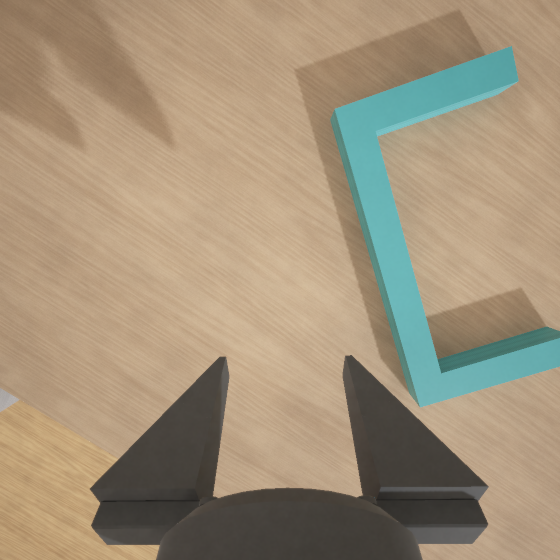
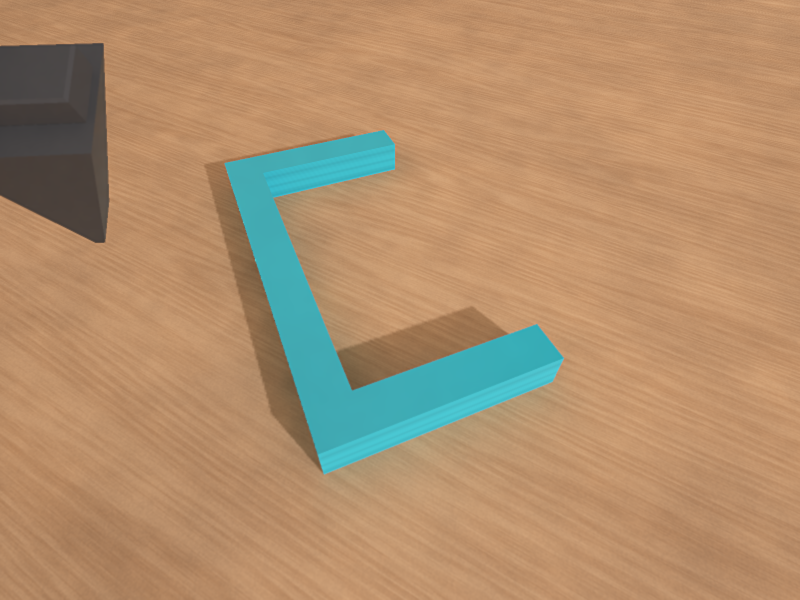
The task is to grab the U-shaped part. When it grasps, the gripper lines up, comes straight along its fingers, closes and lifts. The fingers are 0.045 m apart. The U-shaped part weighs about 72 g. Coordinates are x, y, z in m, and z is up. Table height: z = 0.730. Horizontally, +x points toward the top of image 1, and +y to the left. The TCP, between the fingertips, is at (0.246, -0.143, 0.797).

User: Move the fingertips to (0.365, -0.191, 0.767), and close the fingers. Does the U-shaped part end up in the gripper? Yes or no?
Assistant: No

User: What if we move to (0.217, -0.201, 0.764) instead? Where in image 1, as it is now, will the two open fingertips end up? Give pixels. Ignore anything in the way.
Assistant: (355, 394) and (445, 393)

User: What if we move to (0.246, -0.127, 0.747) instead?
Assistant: (214, 327) and (297, 326)

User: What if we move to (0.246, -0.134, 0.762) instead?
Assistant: (222, 336) and (312, 335)
